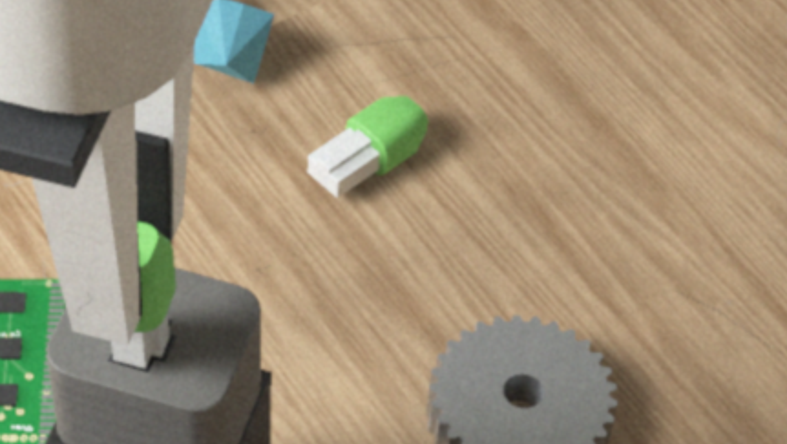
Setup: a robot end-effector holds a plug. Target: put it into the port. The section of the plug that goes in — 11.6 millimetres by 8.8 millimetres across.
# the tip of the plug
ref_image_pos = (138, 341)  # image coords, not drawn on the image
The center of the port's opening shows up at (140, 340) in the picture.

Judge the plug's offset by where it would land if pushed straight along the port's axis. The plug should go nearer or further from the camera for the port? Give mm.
Further, 1.1 mm.
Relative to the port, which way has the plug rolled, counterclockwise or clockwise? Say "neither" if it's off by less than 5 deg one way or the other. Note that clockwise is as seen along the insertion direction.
neither
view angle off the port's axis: 35 deg
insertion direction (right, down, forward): [-0.03, 0.59, 0.81]
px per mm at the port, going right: 5.0
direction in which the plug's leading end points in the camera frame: [-0.02, 0.56, 0.83]
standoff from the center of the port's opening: 1.4 mm
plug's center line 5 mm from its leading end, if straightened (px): (137, 326)
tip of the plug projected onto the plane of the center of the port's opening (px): (139, 345)
